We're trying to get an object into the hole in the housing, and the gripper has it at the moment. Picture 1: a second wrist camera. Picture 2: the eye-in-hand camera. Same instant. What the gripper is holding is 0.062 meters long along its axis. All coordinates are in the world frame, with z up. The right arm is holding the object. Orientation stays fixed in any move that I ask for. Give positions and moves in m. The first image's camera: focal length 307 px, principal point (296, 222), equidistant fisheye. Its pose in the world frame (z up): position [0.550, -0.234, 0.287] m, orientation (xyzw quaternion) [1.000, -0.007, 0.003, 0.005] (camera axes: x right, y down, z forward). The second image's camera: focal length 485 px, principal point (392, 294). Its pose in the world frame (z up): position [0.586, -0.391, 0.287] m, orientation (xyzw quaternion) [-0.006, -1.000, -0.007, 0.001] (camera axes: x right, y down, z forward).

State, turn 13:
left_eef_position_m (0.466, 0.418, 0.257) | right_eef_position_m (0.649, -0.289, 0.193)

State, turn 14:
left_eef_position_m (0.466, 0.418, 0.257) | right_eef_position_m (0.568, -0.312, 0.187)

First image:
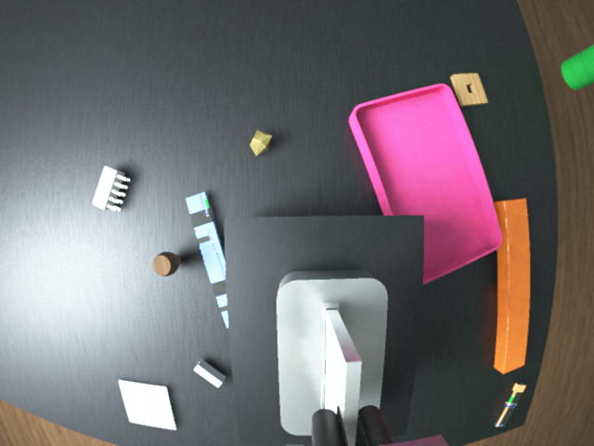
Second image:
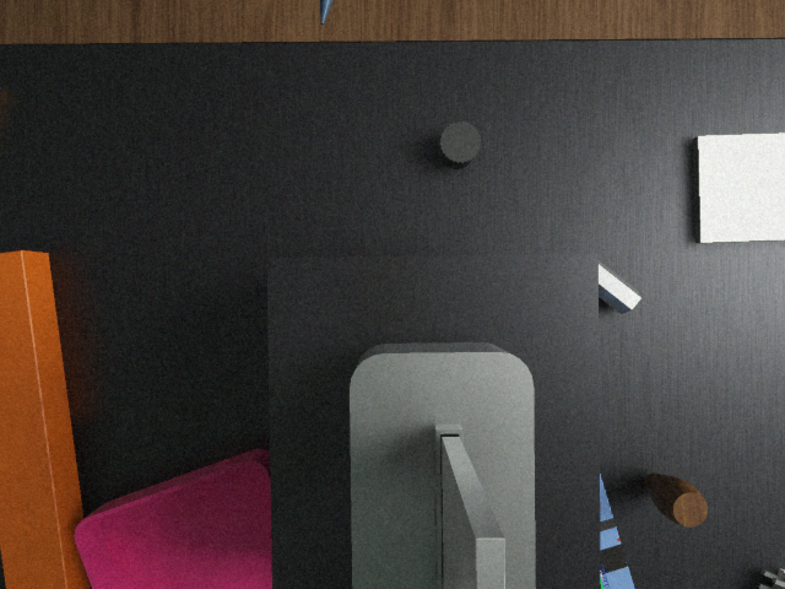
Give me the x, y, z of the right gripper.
(0.568, -0.312, 0.187)
